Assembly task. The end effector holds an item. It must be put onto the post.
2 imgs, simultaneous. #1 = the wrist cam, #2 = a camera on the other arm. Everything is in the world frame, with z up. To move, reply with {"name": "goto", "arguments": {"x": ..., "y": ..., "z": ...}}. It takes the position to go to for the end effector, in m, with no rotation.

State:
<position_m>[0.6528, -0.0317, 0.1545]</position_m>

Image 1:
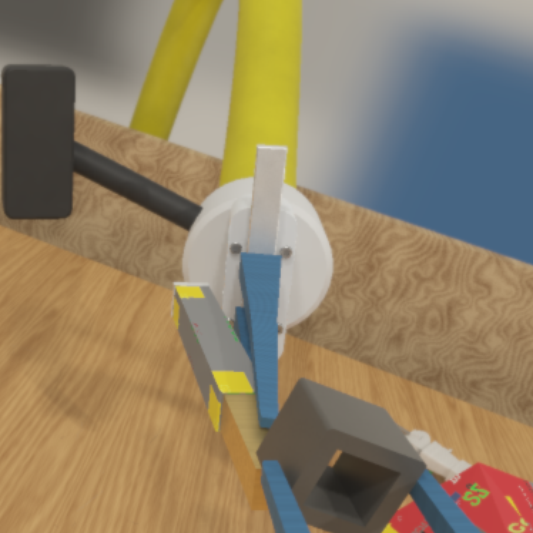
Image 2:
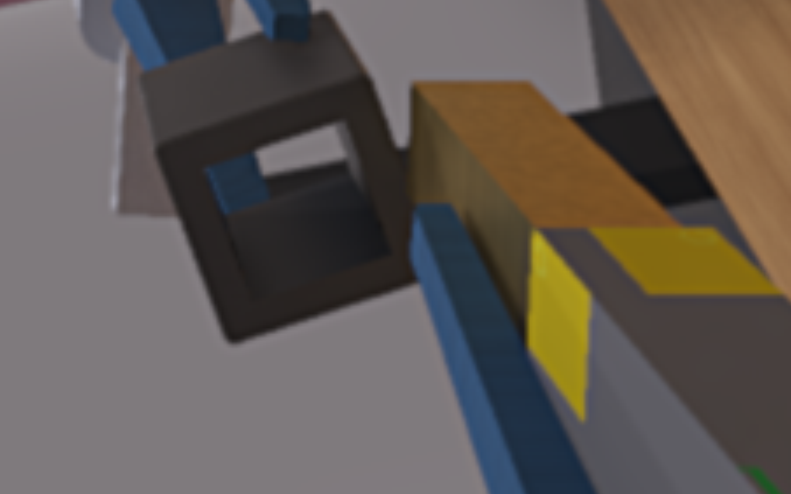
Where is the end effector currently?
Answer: [0.6528, -0.0317, 0.1545]
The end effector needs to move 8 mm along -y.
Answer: {"name": "goto", "arguments": {"x": 0.6528, "y": -0.0397, "z": 0.1545}}
